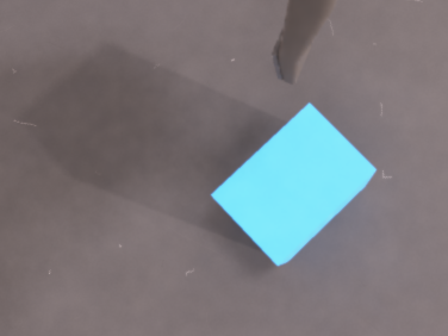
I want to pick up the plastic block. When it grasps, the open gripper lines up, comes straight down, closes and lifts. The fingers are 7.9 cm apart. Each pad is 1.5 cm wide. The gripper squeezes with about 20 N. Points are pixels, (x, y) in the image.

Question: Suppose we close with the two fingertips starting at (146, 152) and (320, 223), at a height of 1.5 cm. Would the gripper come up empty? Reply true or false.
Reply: true
